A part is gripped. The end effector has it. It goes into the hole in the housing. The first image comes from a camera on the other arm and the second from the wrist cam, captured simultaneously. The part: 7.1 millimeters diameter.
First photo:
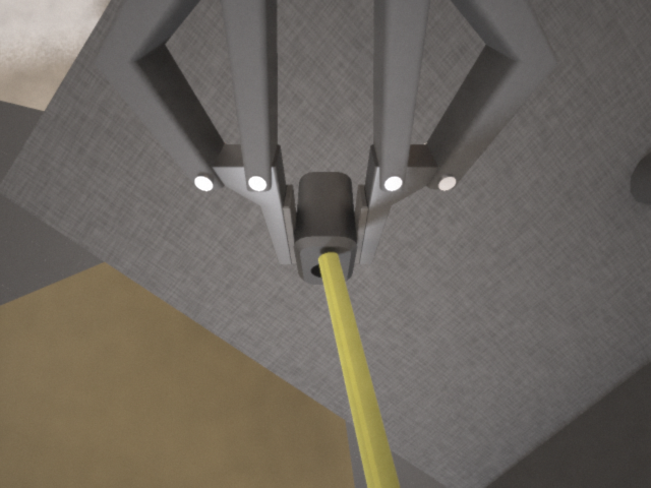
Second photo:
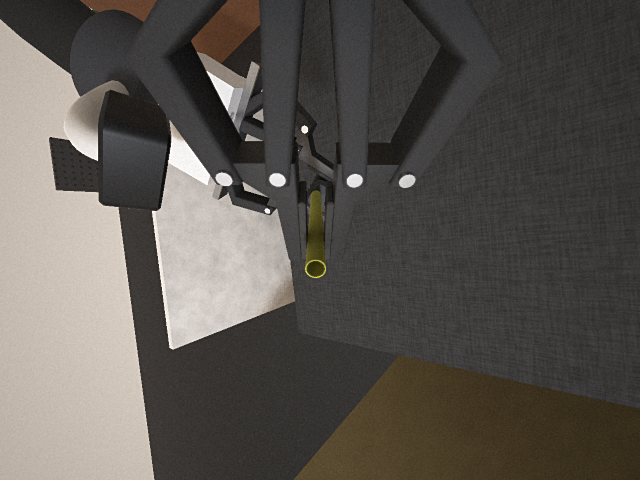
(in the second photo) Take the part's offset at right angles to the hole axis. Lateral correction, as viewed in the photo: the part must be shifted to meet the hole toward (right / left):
Right

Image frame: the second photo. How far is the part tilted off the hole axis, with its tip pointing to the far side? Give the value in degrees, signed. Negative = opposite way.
10.6

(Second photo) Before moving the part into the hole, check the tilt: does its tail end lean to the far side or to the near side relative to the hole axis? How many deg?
10.6° to the near side

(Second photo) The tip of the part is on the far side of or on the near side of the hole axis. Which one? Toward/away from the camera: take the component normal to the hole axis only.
Near side

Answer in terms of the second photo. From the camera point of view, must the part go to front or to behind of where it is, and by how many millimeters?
To behind, 4.6 mm

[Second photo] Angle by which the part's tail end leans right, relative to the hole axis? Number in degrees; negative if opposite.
5.0

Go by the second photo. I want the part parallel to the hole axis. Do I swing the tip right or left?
Right
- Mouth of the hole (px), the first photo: (326, 271)
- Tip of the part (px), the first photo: (328, 257)
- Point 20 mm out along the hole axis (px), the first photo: (326, 321)
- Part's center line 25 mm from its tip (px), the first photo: (345, 330)
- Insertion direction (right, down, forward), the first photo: [0.00, -0.82, 0.57]
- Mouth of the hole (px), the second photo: (332, 204)
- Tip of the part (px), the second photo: (316, 195)
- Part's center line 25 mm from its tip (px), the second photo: (316, 205)
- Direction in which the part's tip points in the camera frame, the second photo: [-0.01, -0.41, 0.91]
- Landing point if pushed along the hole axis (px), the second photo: (316, 194)
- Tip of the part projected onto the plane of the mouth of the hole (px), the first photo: (328, 252)
